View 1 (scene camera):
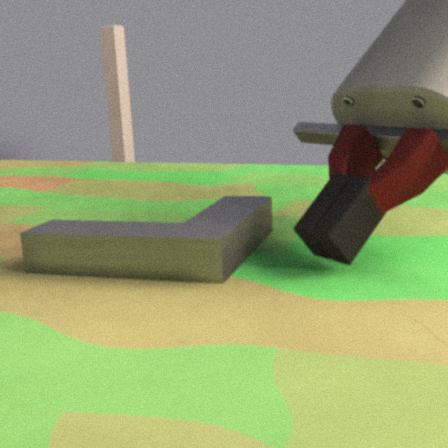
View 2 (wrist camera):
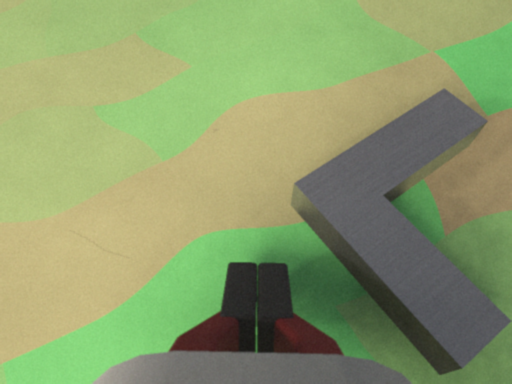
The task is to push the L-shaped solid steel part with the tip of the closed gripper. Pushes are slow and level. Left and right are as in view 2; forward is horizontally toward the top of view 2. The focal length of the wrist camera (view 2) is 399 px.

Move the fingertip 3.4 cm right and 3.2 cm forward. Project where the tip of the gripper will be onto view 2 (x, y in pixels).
(347, 202)

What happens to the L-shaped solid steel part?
It slides, and turns clockwise by about 15° (seen from above).

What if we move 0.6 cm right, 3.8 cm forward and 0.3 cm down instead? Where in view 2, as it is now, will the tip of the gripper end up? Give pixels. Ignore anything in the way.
(273, 191)

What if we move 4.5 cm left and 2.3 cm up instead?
(101, 258)

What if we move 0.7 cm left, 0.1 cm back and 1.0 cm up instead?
(235, 277)
